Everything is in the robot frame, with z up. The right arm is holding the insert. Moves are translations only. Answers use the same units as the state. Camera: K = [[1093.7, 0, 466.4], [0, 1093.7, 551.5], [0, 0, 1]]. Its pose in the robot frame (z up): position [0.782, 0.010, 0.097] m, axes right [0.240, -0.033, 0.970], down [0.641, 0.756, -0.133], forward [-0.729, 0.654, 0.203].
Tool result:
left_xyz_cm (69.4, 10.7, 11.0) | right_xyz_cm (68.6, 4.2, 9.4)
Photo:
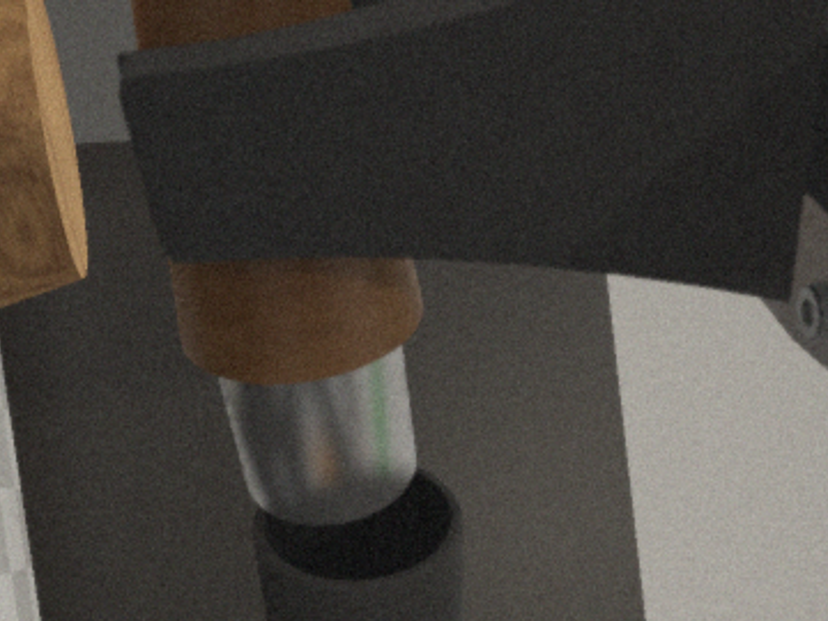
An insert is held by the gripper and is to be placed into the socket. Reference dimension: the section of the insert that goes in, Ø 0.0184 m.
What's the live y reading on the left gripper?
10.7
